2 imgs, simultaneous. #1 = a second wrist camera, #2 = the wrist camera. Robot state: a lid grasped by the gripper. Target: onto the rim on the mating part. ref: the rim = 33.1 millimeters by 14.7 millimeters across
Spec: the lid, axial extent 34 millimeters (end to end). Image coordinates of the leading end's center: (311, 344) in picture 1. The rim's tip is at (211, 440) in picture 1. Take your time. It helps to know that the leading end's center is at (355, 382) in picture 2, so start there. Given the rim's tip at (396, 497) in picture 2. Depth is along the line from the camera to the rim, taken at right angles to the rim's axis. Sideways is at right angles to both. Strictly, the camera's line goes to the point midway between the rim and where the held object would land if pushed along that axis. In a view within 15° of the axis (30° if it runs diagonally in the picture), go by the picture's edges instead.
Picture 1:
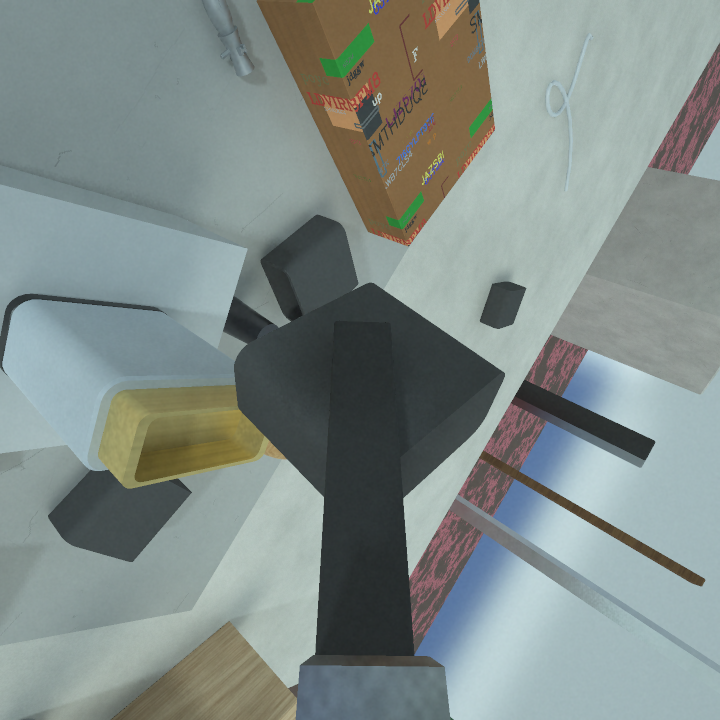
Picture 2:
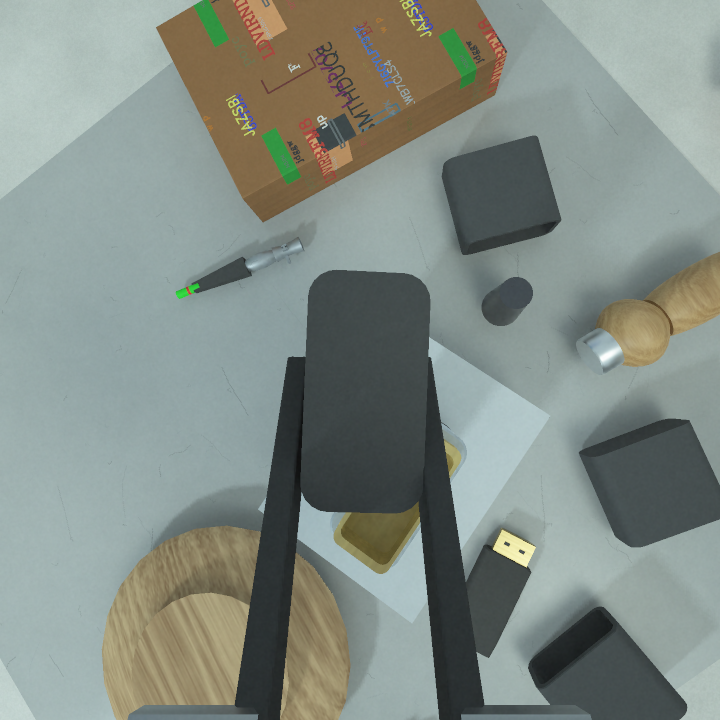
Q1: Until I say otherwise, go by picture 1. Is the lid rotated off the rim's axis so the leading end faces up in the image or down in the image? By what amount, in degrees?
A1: 8° up
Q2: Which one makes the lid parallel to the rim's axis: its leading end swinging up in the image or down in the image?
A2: down
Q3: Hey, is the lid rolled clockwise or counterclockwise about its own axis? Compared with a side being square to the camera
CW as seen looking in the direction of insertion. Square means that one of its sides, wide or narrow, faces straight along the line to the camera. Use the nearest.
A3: clockwise
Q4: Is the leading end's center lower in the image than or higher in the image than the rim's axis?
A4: higher
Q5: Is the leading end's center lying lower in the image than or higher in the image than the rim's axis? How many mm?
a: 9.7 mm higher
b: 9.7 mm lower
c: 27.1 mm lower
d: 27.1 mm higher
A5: d
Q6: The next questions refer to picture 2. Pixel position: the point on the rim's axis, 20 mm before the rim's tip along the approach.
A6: (394, 520)
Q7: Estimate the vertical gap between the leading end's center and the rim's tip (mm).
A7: 2.5
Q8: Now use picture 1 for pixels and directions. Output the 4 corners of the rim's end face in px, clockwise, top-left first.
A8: (140, 414), (282, 401), (262, 459), (119, 491)
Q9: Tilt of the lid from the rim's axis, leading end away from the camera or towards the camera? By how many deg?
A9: 6° towards
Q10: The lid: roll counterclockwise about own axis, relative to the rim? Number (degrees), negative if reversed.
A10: +32
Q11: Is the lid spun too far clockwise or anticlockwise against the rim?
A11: anticlockwise
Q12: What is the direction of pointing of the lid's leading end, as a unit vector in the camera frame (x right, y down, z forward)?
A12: [-0.70, -0.56, 0.45]
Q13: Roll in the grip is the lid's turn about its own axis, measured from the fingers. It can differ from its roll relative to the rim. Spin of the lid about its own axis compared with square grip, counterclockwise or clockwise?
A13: clockwise
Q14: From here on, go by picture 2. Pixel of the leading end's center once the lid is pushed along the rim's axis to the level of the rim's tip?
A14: (356, 382)
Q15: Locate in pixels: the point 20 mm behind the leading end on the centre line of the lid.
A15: (360, 386)
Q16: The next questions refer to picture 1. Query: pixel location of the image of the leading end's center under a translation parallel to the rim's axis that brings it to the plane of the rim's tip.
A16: (302, 340)
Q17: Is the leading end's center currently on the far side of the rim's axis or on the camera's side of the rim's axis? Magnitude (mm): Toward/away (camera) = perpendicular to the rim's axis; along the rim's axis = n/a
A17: 4.7 mm to the far side
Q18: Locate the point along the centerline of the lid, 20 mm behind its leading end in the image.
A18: (379, 401)
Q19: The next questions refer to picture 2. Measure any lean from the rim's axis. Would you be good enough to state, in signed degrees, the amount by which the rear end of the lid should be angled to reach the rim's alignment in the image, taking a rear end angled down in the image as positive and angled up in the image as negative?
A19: -4°
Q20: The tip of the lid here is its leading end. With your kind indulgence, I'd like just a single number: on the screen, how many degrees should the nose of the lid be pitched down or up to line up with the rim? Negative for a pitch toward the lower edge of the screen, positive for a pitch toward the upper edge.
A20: -4°
